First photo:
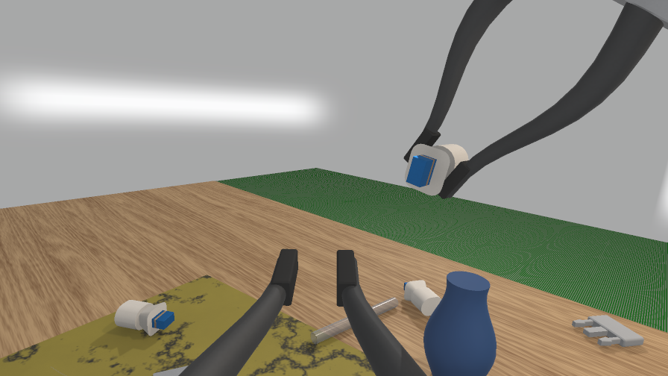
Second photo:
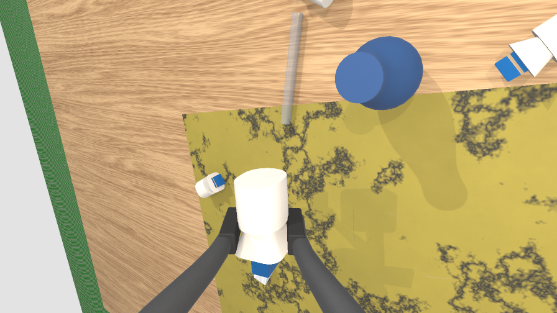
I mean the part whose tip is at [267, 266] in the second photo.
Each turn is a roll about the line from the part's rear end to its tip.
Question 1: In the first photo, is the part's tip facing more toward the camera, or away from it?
toward
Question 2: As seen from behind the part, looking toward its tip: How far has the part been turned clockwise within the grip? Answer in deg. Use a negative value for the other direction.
23
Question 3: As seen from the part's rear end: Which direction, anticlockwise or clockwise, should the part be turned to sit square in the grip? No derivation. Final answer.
anticlockwise
